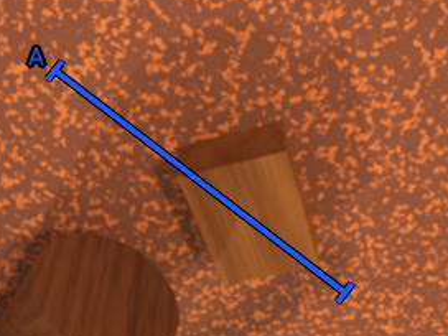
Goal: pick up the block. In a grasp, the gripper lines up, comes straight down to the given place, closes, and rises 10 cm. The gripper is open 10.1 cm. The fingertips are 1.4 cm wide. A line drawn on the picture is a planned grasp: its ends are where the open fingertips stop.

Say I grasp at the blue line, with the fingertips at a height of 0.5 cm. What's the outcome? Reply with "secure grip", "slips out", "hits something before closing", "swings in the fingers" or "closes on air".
secure grip
